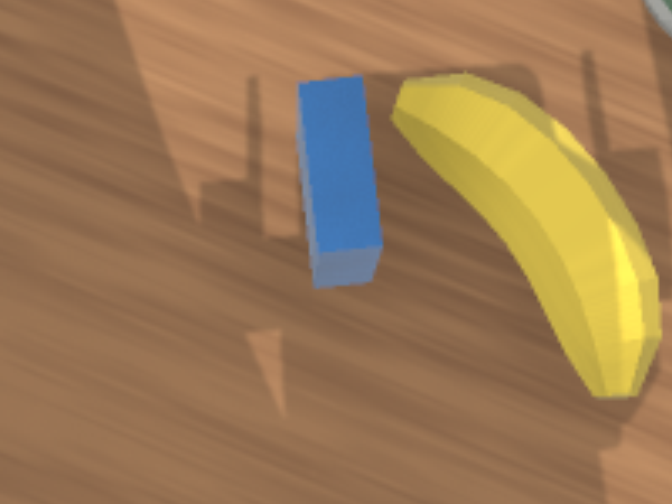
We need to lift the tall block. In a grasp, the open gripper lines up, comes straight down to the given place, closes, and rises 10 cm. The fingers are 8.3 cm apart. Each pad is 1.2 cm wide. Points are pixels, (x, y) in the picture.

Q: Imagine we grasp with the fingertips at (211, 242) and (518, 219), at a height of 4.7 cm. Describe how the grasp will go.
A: It's held firmly, and lifts cleanly.
